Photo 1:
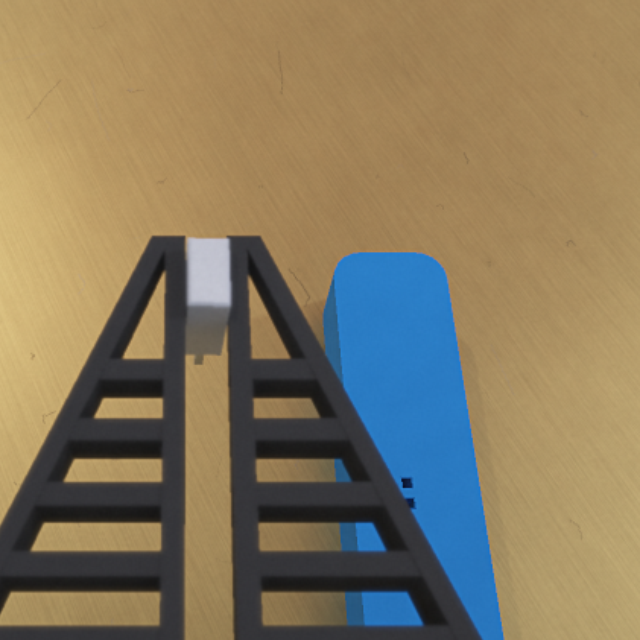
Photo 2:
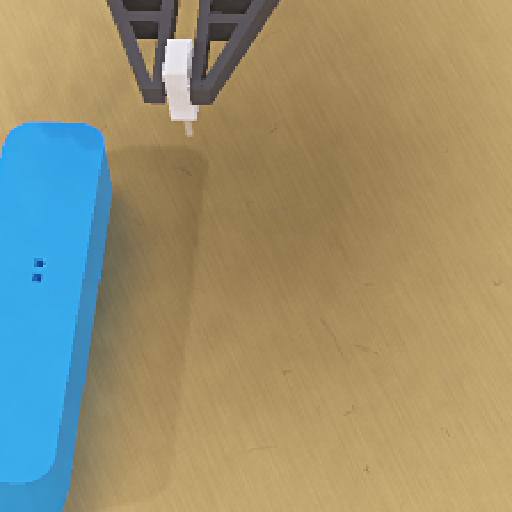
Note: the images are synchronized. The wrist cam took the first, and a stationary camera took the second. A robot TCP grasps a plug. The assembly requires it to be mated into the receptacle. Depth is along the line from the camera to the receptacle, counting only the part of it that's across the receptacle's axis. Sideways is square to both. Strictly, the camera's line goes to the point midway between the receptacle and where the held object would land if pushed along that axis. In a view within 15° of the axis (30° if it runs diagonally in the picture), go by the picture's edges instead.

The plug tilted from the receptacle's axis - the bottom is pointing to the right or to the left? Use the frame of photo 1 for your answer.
Left
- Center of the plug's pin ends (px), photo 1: (198, 347)
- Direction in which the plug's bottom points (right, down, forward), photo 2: [0.04, 0.70, 0.72]
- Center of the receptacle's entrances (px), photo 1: (408, 493)
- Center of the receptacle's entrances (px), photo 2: (38, 270)
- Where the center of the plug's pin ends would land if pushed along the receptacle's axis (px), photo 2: (212, 285)
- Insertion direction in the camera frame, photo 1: [0.00, 0.54, 0.84]
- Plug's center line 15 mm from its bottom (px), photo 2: (181, 78)
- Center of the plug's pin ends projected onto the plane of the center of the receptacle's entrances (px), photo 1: (195, 478)
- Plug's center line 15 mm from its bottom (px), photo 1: (205, 297)
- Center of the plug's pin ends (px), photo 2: (191, 126)
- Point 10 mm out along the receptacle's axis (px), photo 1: (419, 476)

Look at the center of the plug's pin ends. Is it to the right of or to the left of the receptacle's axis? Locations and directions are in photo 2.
Right

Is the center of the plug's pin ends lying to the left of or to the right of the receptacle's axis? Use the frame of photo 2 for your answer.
Right
